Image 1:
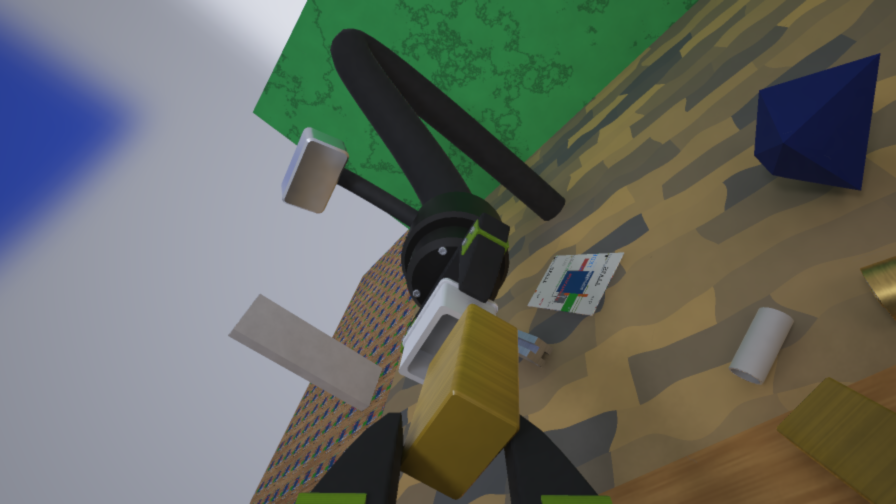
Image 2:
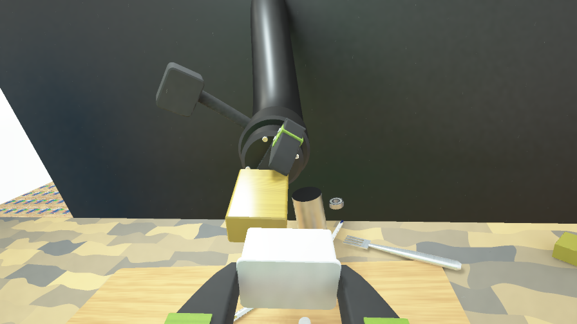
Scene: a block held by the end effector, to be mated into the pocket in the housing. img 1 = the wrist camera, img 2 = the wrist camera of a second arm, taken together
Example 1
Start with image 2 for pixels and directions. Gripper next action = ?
Swing the block's back end 6° away from the camera, pivoting on its leading end. Move the block 2.01 cm right and 0.39 cm toward the camera. Then slide it straight in.
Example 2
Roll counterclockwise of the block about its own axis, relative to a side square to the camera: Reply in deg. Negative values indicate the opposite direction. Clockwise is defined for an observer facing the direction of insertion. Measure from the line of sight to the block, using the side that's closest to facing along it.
-8
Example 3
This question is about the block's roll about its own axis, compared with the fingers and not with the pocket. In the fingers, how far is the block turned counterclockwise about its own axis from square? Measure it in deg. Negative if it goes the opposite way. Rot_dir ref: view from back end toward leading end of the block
-29
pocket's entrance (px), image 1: (446,353)
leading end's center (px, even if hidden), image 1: (472,348)
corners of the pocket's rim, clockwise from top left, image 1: (444,312), (490,335), (448,391), (405,370)
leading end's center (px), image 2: (256,231)
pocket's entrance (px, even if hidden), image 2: (289,249)
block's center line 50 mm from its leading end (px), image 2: (264,183)
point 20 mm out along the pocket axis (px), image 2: (289,226)
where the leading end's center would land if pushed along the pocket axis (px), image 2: (252,251)
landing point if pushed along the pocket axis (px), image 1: (472,324)
